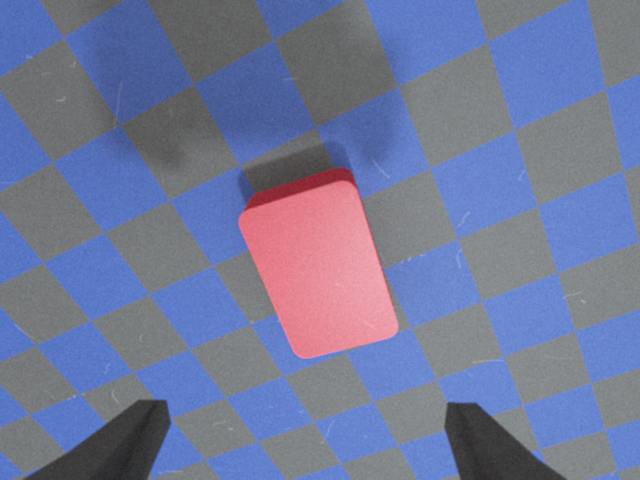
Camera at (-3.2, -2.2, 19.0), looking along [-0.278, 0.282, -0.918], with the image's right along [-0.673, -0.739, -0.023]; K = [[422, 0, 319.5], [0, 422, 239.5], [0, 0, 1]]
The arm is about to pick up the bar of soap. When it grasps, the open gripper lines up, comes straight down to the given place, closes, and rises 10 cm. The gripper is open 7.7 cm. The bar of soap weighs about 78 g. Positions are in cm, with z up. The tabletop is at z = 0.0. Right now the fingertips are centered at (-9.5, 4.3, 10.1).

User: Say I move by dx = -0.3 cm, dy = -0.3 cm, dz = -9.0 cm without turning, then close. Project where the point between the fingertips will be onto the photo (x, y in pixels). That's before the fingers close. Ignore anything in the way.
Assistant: (323, 266)

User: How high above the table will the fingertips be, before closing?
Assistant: 1.1 cm

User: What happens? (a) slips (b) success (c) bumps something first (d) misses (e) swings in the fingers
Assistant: b
